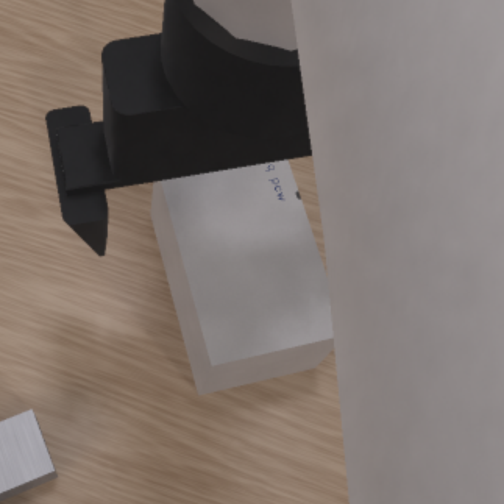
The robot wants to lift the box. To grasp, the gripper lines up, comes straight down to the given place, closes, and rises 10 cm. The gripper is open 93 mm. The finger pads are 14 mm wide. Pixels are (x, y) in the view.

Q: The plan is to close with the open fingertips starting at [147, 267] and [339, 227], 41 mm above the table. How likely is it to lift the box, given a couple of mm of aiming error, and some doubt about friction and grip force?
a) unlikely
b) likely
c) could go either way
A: b
